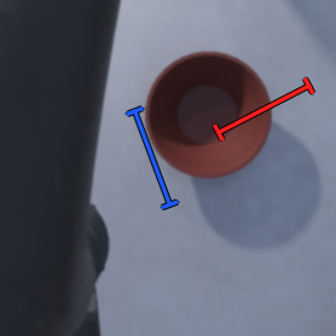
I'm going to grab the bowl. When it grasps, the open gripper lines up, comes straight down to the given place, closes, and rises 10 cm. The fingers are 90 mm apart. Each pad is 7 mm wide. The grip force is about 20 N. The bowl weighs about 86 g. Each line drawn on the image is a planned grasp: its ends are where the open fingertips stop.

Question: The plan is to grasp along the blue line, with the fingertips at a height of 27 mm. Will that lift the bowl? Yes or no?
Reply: No
